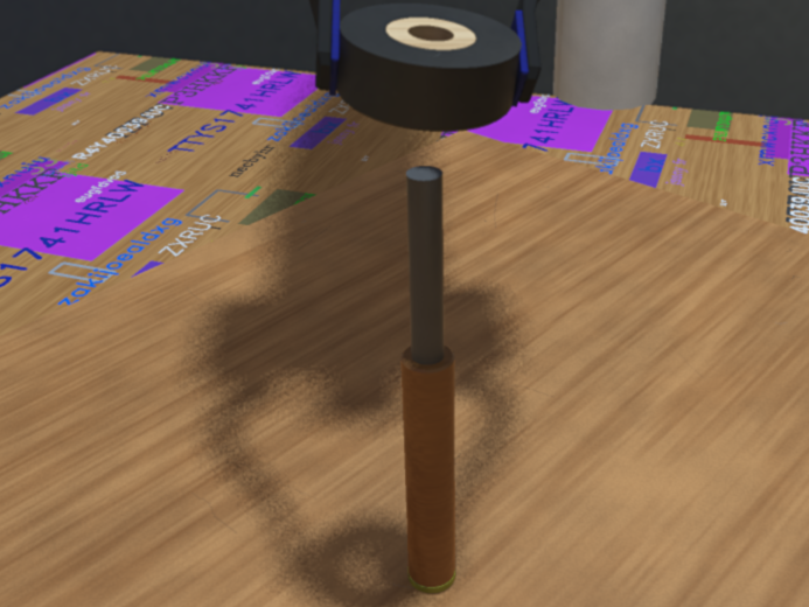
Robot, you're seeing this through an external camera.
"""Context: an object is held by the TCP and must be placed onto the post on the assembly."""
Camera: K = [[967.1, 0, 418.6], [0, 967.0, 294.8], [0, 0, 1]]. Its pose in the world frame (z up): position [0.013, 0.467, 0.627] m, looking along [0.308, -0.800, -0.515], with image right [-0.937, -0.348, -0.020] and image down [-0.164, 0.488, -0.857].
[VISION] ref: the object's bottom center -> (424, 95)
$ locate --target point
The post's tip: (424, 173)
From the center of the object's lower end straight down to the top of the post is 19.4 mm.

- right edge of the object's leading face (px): (511, 103)
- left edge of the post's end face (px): (405, 173)
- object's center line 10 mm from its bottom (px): (429, 51)
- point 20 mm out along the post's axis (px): (422, 89)
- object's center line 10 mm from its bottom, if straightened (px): (423, 50)
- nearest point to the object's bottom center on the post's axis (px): (422, 91)
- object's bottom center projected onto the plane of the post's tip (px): (425, 177)
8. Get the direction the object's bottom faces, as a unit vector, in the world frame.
[0.13, -0.01, -0.99]
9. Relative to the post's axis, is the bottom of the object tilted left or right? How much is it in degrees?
left, 6.8 degrees
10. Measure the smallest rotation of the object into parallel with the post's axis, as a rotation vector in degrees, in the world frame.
[1, 8, 0]
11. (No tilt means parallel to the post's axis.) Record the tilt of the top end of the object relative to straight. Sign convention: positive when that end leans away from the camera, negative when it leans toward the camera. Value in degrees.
-3.2°
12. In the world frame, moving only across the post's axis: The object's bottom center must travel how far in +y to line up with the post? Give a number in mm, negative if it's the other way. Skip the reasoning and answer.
-2.4
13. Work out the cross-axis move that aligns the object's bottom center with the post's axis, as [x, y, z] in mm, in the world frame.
[1.2, -2.4, 0.0]
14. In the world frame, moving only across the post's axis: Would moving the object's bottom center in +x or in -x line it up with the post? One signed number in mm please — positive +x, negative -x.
+1.2
